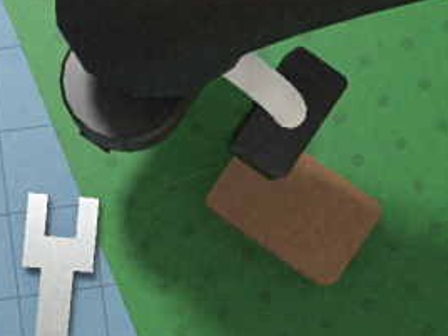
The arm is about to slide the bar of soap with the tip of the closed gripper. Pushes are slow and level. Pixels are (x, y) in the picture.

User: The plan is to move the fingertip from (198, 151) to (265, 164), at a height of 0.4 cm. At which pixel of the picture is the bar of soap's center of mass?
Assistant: (292, 206)

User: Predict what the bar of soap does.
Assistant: It slides, and turns clockwise by about 5° (seen from above).
